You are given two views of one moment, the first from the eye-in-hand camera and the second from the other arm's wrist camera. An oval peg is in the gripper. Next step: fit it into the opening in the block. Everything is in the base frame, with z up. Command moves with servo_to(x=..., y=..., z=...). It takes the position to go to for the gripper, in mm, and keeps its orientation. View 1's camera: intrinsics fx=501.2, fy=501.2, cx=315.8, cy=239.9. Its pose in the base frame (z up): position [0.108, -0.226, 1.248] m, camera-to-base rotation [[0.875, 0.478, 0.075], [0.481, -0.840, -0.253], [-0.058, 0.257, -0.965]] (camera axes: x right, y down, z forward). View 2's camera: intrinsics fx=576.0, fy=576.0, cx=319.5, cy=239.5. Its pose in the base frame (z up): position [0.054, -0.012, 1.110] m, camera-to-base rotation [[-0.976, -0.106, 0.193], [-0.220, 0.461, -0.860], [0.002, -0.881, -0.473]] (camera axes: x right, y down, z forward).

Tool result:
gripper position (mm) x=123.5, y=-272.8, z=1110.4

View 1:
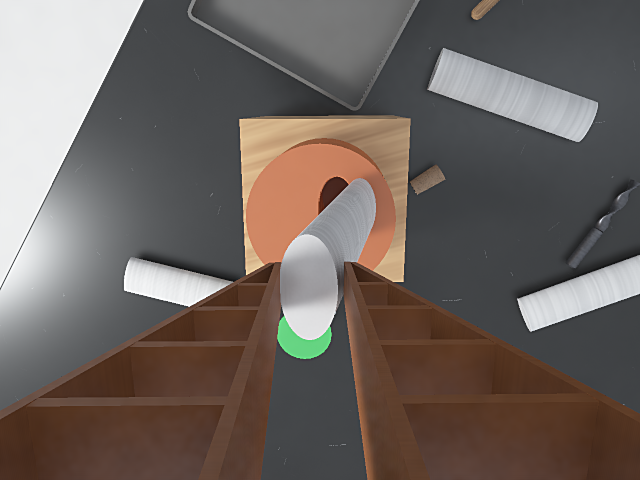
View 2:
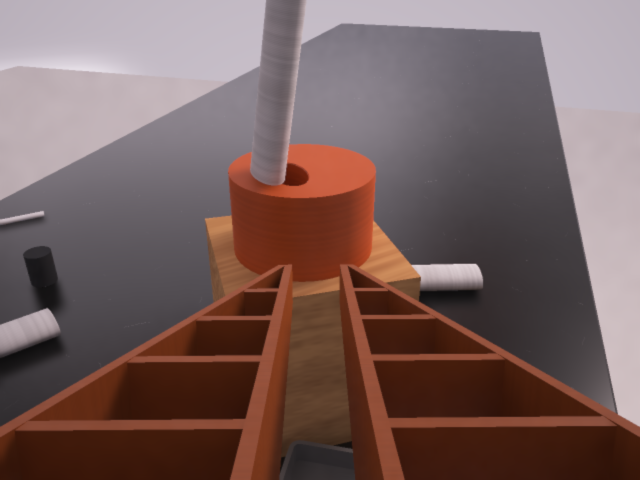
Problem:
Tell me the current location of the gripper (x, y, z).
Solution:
x=123.5, y=-272.8, z=1110.4
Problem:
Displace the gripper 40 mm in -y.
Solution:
servo_to(x=123.5, y=-312.8, z=1110.4)
